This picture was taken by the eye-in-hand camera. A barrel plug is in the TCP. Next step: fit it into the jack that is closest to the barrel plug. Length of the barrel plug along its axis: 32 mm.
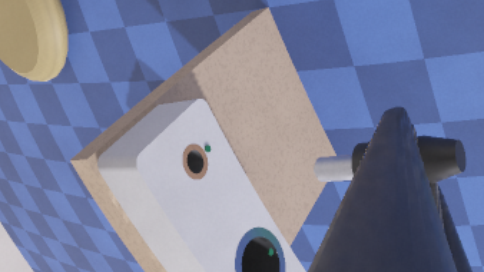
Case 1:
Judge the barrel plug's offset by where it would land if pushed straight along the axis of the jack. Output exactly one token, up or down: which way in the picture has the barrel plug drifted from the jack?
down
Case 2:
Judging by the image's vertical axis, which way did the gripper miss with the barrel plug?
Down
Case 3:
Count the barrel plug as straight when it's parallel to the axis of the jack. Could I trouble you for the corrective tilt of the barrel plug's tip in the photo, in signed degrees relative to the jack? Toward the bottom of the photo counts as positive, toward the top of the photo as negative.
+2°
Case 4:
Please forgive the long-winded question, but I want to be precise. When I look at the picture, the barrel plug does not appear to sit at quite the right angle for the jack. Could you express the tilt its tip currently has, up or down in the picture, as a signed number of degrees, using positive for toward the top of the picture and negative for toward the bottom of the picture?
+2°
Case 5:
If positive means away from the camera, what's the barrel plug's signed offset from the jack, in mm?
+3.1 mm
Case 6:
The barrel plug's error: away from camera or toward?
Away from the camera.
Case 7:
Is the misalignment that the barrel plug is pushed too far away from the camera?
Yes
